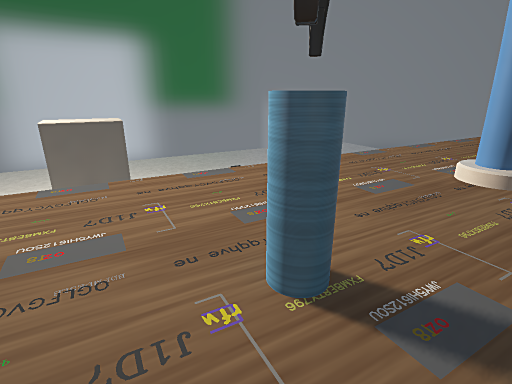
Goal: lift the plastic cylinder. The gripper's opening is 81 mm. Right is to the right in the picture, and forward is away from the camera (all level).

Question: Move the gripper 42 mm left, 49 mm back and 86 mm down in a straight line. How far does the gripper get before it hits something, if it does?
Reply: About 43 mm
